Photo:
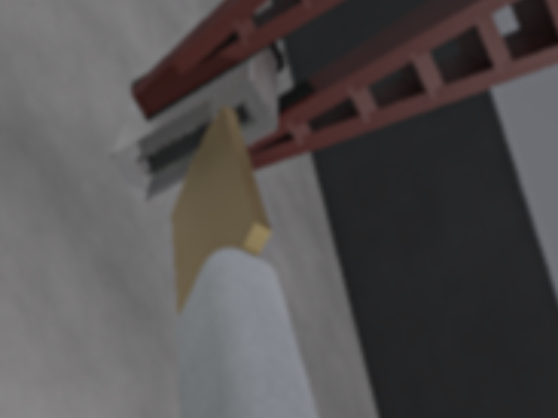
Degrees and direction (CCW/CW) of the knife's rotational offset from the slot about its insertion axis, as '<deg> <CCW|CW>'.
33.9 CCW
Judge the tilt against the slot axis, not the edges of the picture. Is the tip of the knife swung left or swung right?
It's swung left.
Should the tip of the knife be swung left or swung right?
It should be swung right.
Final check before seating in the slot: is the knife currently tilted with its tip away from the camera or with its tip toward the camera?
It is tilted with its tip 4.8° away from the camera.
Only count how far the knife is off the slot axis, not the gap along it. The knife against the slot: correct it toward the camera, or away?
toward the camera
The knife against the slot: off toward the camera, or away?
away
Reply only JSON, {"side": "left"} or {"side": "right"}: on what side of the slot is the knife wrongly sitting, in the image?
{"side": "right"}
